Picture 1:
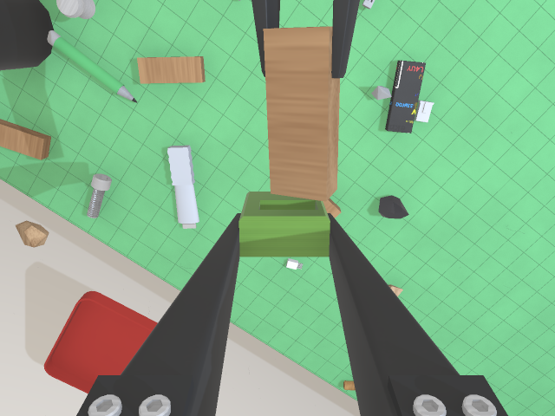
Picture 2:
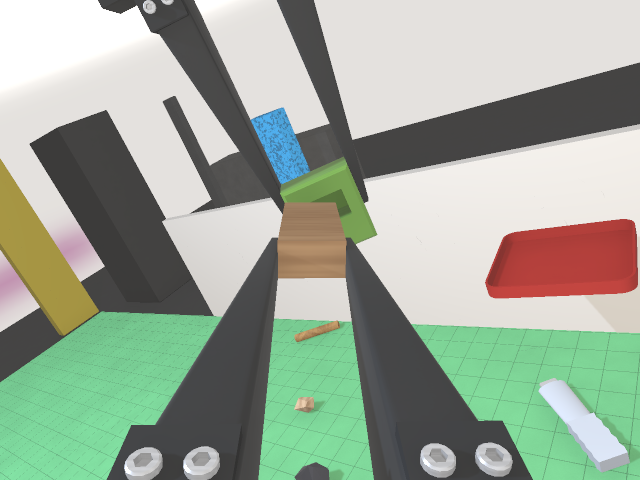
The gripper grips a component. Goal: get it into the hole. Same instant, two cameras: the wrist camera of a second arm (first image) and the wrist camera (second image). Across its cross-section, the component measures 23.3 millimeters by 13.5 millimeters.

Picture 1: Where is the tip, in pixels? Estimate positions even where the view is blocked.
x=304, y=191
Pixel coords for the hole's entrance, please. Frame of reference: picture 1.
x=288, y=204
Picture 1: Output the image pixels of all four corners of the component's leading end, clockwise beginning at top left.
x=270, y=193, x=284, y=182, x=337, y=189, x=326, y=201
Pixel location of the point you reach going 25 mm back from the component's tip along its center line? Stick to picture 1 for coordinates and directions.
x=303, y=129
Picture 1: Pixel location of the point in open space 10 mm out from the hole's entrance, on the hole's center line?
x=288, y=181
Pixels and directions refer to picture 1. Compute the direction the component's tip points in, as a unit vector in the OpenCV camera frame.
[0.03, 0.91, 0.41]
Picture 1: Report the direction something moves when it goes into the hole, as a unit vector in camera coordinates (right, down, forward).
[0.00, 0.96, 0.30]
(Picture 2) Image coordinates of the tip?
x=310, y=216
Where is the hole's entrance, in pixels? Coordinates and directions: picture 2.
x=324, y=211
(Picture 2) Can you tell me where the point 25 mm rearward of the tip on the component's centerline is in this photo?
x=310, y=231
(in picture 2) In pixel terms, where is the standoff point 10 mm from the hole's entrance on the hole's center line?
x=325, y=218
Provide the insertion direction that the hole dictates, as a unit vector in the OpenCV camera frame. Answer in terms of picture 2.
[-0.05, -0.41, 0.91]
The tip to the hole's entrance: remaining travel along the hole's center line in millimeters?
6.4 mm
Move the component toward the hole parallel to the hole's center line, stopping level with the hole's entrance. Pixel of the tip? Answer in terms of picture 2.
x=309, y=211
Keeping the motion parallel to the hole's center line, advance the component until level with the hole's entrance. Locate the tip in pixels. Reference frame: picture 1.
x=303, y=206
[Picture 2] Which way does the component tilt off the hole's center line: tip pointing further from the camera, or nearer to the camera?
Further
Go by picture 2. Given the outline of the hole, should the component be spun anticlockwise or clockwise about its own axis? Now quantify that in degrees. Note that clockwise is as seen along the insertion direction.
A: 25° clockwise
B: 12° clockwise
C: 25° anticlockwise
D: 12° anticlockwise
C
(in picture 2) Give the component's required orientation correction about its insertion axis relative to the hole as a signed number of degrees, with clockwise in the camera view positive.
-25°
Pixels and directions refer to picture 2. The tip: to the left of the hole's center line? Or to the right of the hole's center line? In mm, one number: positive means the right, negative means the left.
-6.7
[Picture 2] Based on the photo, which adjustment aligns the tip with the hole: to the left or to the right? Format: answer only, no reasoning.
Right
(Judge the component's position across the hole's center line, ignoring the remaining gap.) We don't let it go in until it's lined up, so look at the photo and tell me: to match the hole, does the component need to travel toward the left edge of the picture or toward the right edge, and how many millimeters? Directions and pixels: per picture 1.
Toward the left edge, 6.3 mm
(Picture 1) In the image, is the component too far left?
No
